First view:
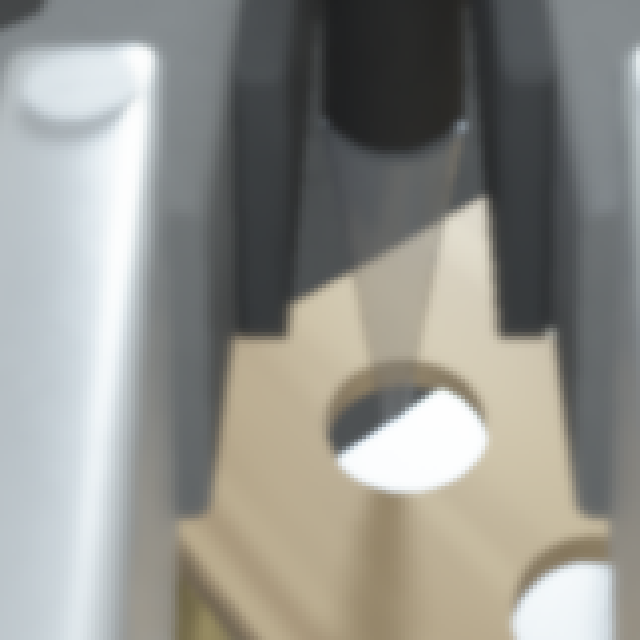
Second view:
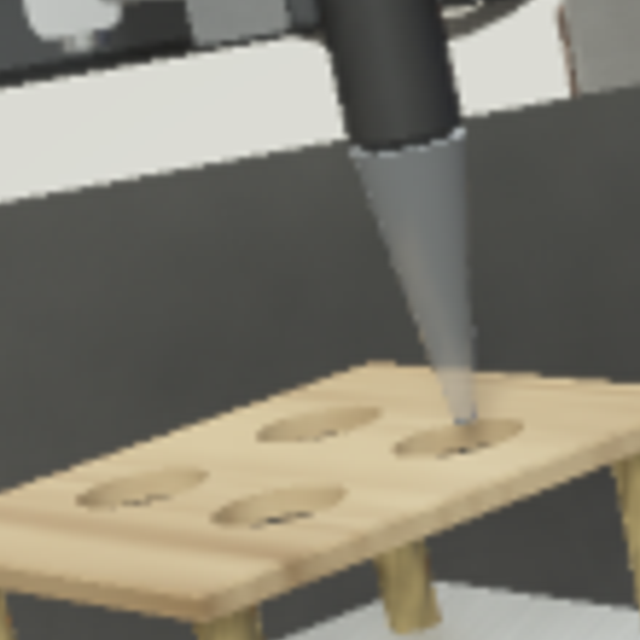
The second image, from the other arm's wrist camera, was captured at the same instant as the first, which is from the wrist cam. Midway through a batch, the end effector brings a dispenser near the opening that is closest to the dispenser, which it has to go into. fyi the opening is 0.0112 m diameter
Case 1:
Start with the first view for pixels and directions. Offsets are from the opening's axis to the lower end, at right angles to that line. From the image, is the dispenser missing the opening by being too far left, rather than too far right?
Yes

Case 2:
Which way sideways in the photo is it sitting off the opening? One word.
left

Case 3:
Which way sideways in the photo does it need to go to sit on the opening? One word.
right

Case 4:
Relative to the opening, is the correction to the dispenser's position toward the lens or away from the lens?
Away from the lens
